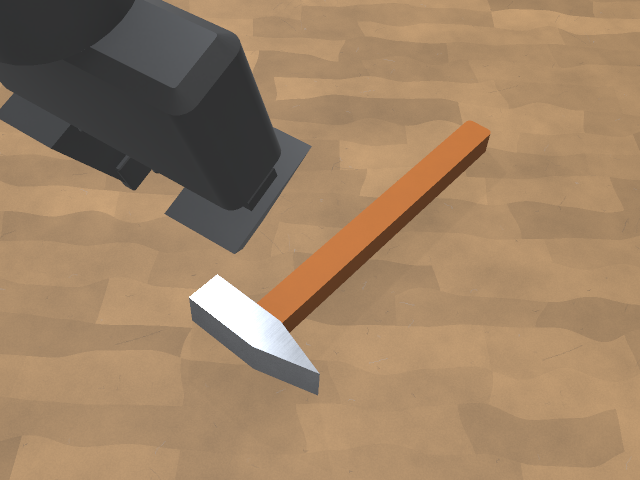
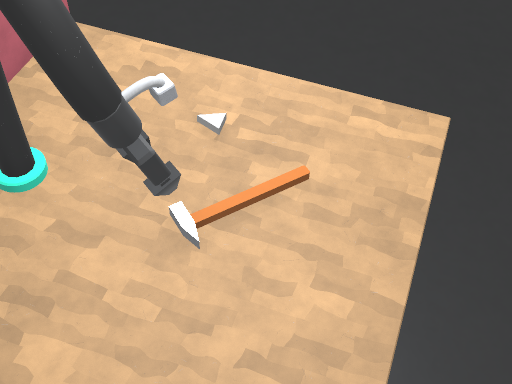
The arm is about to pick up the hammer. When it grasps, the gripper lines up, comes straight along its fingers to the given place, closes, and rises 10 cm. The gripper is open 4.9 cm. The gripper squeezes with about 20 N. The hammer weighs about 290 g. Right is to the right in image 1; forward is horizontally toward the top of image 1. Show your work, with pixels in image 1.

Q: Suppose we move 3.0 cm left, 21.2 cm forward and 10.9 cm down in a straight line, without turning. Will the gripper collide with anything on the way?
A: Path of the gripper's tip: (191, 201) to (194, 88)
Height above the table: 13.5 cm to 2.6 cm
Nothing is in the way.
Answer: No
